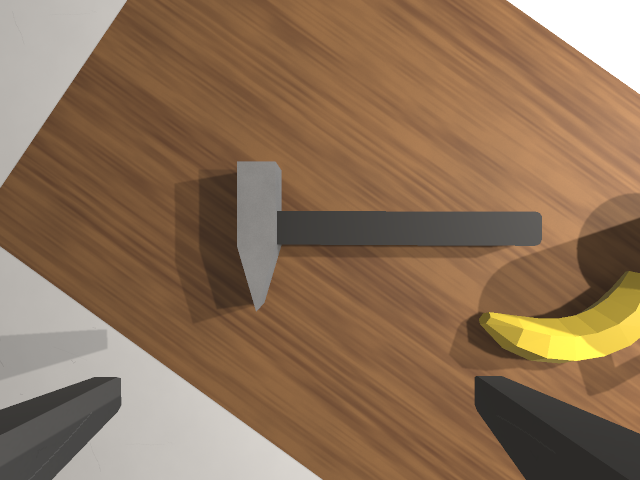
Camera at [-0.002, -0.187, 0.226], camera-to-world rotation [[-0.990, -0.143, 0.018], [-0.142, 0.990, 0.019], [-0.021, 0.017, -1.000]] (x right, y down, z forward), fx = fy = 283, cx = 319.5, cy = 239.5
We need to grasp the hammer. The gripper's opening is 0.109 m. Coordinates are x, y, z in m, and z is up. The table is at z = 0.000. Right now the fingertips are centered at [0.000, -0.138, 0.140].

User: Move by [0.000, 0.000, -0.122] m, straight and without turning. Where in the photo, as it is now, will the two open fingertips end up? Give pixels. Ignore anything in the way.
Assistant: [239, 300] and [387, 299]

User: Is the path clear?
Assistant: Yes

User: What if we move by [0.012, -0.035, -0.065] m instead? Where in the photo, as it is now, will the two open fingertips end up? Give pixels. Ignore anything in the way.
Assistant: [194, 258] and [397, 255]

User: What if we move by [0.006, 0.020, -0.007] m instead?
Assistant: [111, 435] and [434, 435]

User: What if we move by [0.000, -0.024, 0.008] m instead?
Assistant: [112, 324] and [503, 321]

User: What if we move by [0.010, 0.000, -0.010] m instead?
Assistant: [115, 370] and [429, 369]

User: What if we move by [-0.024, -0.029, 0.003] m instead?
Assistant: [204, 313] and [578, 310]

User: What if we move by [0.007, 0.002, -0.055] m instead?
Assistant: [185, 333] and [402, 332]

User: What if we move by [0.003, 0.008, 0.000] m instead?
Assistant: [108, 414] and [460, 414]
